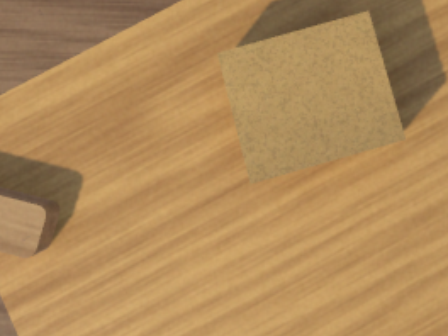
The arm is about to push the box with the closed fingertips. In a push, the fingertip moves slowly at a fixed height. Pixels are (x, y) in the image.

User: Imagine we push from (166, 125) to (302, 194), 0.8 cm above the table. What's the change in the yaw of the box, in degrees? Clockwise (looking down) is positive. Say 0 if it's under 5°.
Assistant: -38
